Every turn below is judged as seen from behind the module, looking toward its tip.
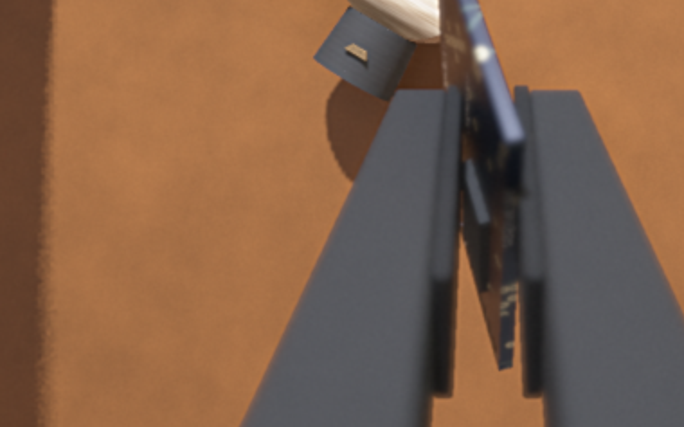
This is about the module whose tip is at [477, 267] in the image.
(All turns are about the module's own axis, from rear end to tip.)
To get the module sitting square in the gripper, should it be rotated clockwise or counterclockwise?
clockwise
